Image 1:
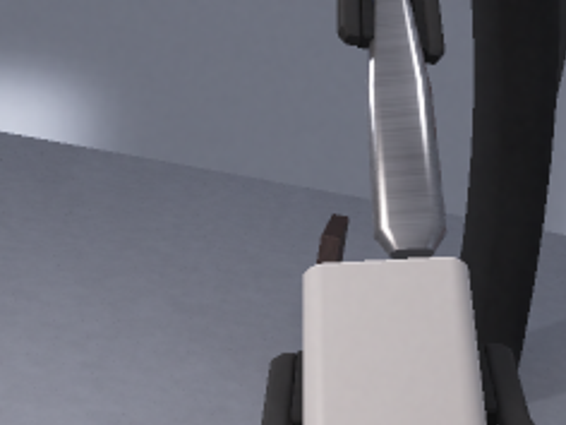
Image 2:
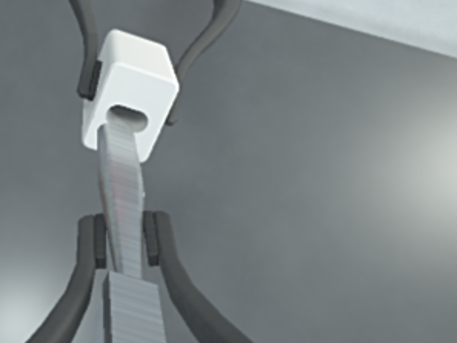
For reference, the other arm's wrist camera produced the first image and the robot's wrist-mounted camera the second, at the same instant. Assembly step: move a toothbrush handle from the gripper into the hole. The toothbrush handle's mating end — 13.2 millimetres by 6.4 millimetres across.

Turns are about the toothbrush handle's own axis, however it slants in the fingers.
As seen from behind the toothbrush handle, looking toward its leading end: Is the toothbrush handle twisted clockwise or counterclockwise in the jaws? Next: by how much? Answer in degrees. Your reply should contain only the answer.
25° clockwise
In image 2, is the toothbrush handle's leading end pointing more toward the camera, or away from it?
away
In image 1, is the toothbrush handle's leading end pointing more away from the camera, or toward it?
toward
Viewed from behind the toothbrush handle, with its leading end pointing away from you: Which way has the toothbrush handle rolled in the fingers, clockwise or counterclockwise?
clockwise
